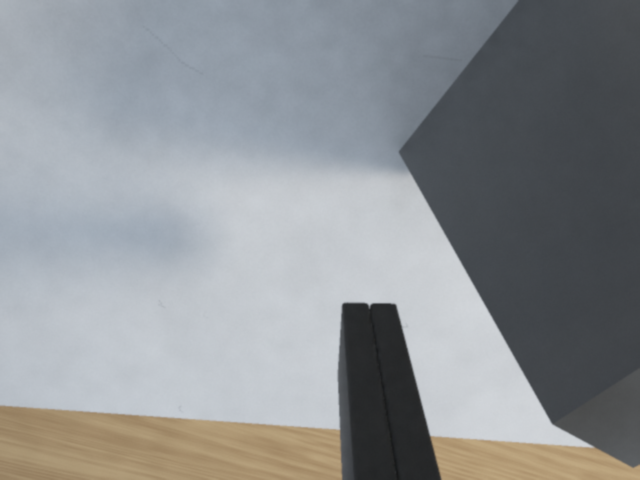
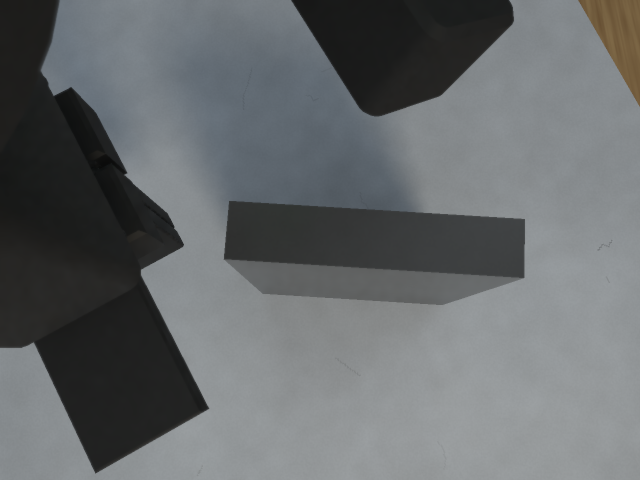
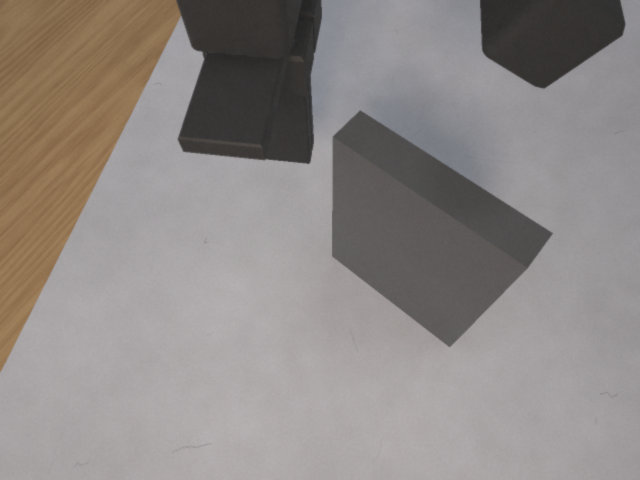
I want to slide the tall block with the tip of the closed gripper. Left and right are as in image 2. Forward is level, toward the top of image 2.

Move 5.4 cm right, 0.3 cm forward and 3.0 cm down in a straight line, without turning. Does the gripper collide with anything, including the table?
Yes
